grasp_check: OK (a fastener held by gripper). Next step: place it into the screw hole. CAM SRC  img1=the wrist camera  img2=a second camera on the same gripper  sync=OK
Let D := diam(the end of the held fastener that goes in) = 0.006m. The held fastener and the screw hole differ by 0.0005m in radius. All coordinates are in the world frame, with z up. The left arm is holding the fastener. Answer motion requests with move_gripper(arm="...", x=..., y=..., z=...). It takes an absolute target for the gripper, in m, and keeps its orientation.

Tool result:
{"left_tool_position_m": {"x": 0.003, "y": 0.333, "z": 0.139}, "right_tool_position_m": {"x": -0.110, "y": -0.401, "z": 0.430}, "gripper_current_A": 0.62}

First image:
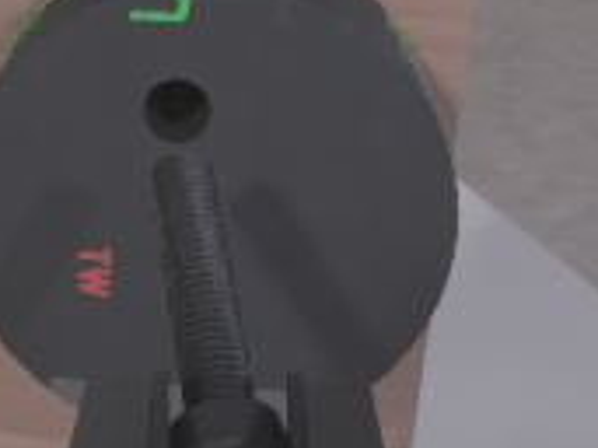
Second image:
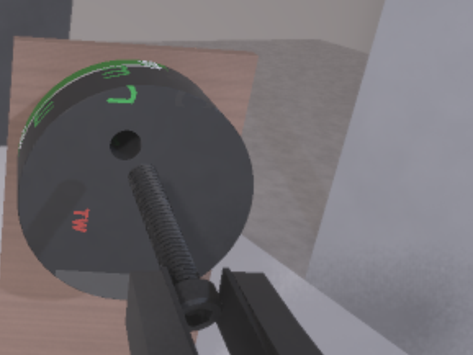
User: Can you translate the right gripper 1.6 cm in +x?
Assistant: move_gripper(arm="right", x=-0.094, y=-0.401, z=0.430)
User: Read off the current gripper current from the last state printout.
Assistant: 0.62 A
